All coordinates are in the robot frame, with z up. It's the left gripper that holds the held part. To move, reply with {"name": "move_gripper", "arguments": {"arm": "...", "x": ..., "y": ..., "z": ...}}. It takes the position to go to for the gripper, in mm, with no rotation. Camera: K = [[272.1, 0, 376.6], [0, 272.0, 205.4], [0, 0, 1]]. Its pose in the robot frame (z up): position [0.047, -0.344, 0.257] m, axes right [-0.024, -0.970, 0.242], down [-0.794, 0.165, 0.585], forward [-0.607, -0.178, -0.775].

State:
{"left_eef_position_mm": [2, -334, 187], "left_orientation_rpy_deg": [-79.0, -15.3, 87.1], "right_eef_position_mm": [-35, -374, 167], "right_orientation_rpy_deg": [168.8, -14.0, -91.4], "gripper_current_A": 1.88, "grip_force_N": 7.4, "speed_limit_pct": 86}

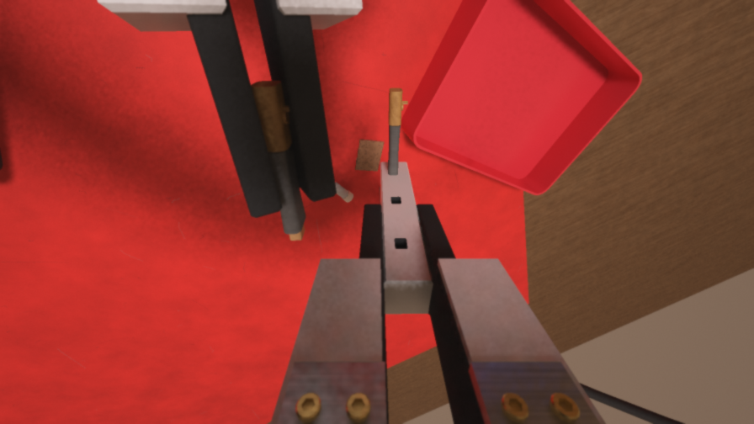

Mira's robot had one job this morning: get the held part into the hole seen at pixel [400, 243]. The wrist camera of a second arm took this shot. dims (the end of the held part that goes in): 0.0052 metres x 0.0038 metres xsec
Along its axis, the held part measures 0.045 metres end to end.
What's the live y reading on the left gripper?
-334
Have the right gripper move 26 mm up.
{"name": "move_gripper", "arguments": {"arm": "right", "x": -35, "y": -374, "z": 193}}
